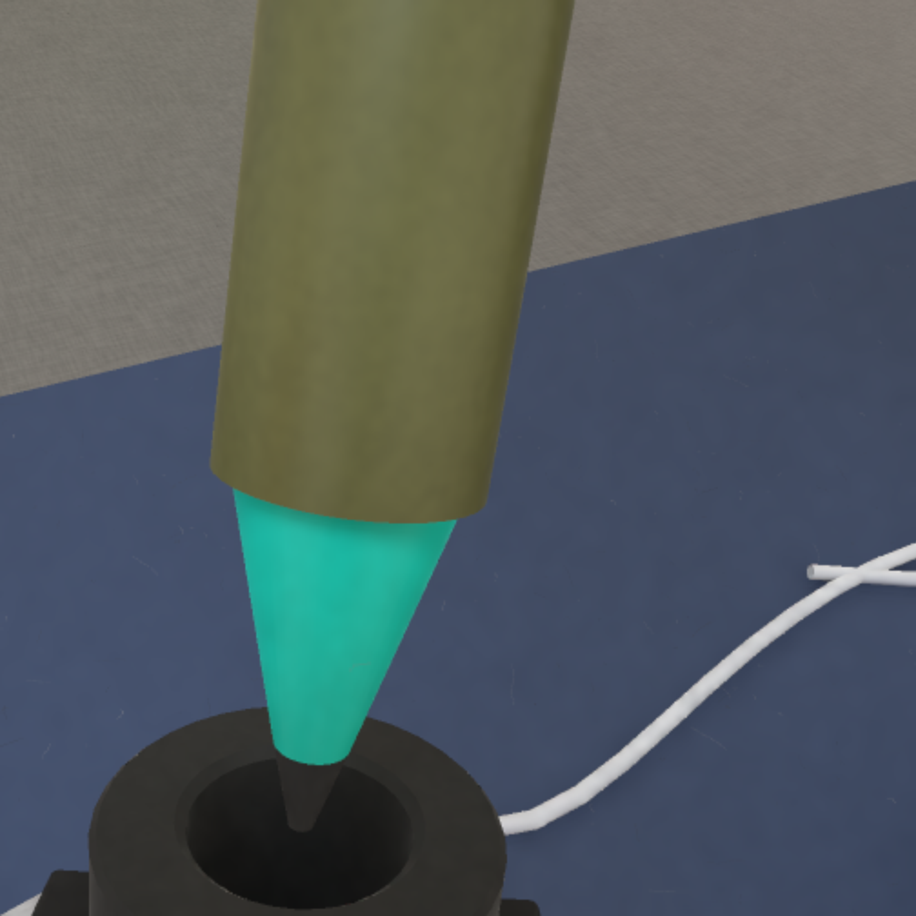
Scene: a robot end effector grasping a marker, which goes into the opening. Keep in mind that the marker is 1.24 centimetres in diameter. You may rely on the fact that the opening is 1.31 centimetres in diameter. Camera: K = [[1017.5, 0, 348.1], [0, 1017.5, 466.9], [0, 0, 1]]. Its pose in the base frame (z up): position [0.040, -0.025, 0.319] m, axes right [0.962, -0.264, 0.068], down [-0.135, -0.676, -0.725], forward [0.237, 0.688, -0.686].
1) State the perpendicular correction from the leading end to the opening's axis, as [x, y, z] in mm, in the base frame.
[2.0, 6.3, -3.0]
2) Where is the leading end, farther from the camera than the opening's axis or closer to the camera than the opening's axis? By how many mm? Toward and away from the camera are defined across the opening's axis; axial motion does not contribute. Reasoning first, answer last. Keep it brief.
Leading end at [300, 824], opening at [300, 816]
Gap along the axis ≈ 5.3 mm
Pushed straight in, it lands at [294, 909]
Its miss has a component of 93.2 px closer to the camera
Scale that way ≈ 12.87 px/mm
Offset = 93.2 / 12.87 = 7.2 mm
Final answer: closer, 7.2 mm
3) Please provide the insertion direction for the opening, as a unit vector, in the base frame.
[-0.12, -0.39, -0.91]
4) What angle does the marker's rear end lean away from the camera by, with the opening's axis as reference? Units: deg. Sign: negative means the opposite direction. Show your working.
If it were straight, the marker would be seen about 51° from end-on
It's seen about 56° from end-on
Its rear end leans 56 - 51 = 5° farther from the camera, so its leading end points closer to the camera
Final answer: 5
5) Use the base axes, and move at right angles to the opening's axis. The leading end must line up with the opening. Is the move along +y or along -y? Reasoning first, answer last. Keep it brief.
Move right ≈ 0.0 mm, along [0.95, -0.30, 0.00]
Move farther from the camera ≈ 7.2 mm, along [0.27, 0.87, -0.41]
y: 0.0 × -0.3 + 7.2 × 0.87 = 6.3 mm
Final answer: +y
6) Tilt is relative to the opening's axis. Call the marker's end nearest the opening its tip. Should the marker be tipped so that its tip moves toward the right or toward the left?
Its tip should move toward the right.
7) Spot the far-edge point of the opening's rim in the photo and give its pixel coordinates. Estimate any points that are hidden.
[305, 749]
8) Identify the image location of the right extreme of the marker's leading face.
[313, 825]
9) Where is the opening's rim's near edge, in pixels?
[294, 899]
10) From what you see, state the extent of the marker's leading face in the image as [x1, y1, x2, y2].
[288, 816, 313, 831]
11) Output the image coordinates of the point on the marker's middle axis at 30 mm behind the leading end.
[387, 196]
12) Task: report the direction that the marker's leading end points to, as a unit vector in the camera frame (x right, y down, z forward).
[-0.13, 0.96, 0.26]
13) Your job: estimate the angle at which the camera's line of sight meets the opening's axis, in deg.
52°
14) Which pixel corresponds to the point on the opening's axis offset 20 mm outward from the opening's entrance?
[324, 491]
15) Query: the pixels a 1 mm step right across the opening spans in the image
17.4
